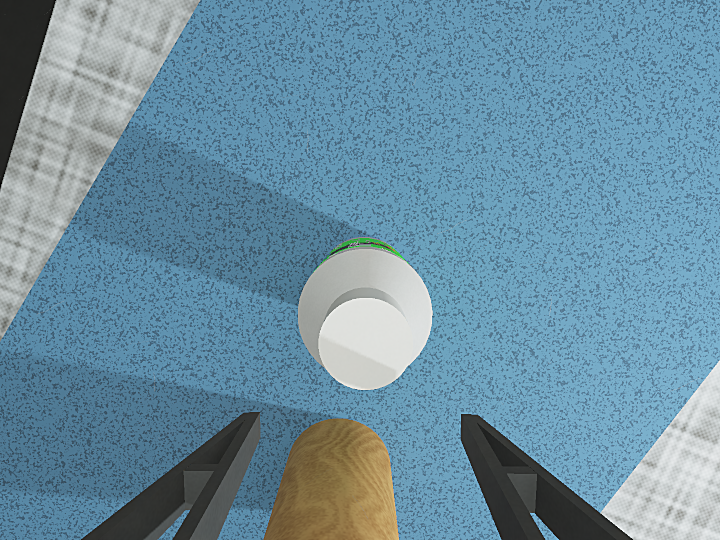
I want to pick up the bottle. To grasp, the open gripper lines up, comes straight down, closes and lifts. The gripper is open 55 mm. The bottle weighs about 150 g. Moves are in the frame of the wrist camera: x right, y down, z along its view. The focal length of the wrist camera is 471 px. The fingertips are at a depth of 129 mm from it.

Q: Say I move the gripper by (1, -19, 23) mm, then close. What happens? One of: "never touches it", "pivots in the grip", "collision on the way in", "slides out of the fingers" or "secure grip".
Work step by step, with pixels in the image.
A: Open fingertips: (278, 342) and (448, 343)
Their height above the table: 116 mm
Way in: clear.
The fingers overlap it by 12 mm from their tips.
Width at the pads: 27 mm
Once gripped, the pads press on it head-on.
Weight: about 150 g
Center of mass: (364, 299), 3 mm horizontally from the middle of where it's gripped
The pads can hold that.
Answer: secure grip
